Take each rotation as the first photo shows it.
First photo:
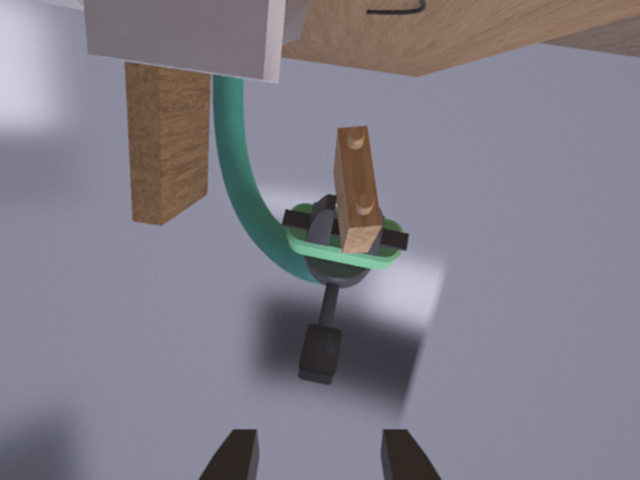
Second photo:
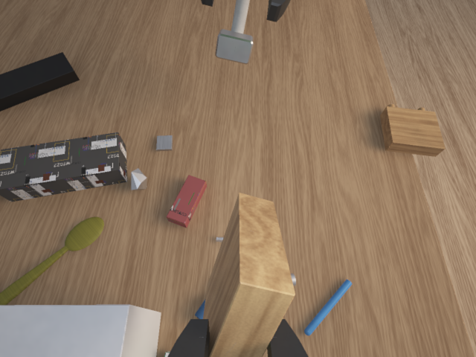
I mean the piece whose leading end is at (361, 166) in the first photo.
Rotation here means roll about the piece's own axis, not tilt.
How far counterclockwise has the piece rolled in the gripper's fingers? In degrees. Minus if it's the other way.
17
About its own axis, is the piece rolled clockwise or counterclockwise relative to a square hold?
counterclockwise
